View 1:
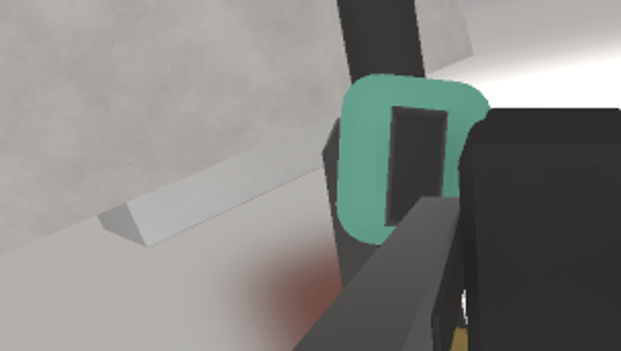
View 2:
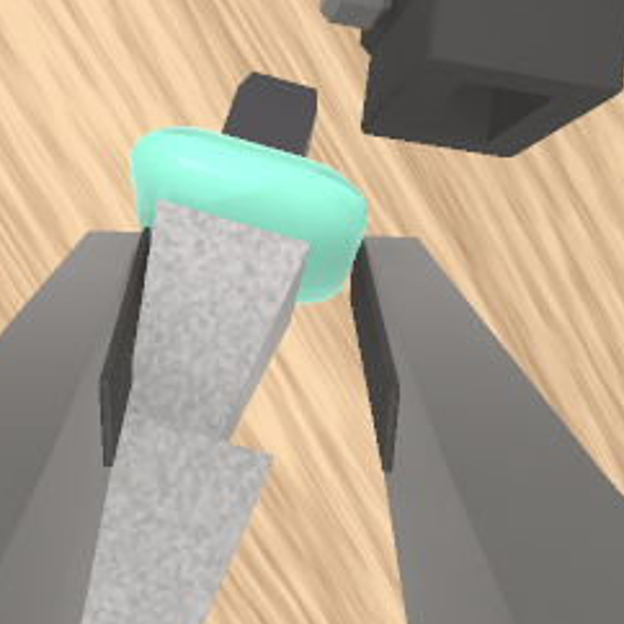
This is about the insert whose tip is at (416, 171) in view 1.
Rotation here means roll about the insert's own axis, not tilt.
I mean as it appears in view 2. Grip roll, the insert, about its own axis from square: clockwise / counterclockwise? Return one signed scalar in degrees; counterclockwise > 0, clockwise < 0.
-2.5
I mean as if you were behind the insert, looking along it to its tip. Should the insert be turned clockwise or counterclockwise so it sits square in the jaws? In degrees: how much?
Counterclockwise, 2.5°
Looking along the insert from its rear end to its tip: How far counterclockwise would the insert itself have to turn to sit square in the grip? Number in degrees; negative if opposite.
2.5
